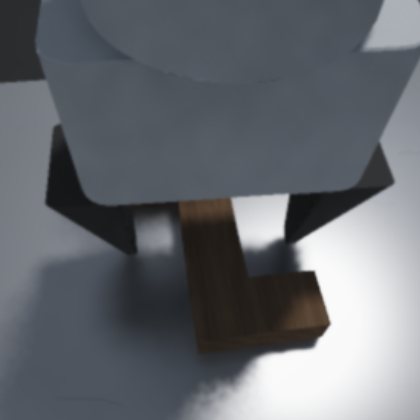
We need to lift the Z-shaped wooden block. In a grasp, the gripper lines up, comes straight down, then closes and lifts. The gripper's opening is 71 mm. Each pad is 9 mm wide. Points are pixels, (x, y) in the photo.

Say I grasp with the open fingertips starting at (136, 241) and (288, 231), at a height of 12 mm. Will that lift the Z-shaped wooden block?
Yes
